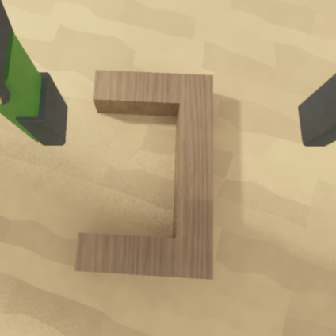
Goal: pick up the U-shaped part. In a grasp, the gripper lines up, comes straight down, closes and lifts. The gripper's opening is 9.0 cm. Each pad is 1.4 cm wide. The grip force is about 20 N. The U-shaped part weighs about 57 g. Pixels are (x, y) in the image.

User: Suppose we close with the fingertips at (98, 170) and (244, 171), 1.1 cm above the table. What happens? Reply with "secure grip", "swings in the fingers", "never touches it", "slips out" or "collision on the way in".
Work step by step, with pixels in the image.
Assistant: Way in: clear.
The fingers overlap it by 0.9 cm from their tips.
Width at the pads: 2.0 cm
Once gripped, the pads press on it head-on.
Weight: about 57 g
Center of mass: (164, 170), 1.7 cm horizontally from the middle of where it's gripped
The pads can hold that.
Answer: secure grip
